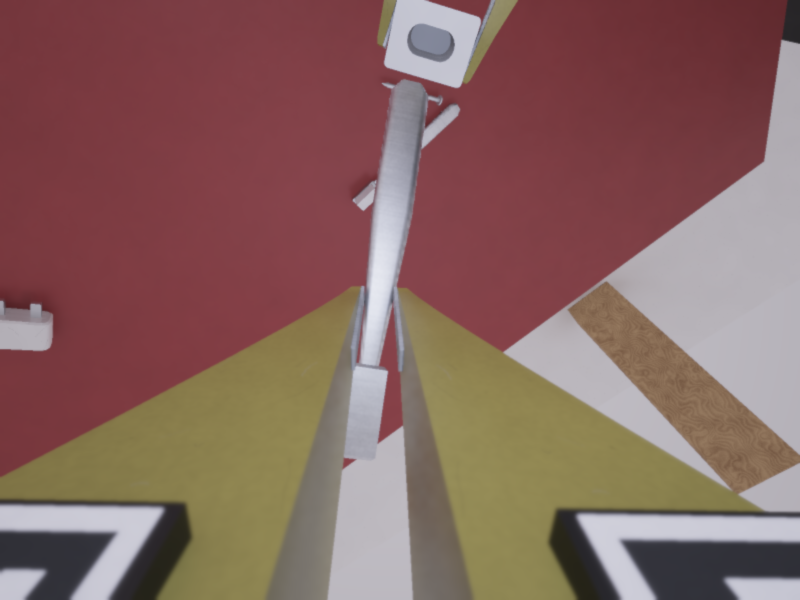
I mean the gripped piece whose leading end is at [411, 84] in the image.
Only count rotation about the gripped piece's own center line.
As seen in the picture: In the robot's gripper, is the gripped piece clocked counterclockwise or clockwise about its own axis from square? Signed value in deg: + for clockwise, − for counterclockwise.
6.2
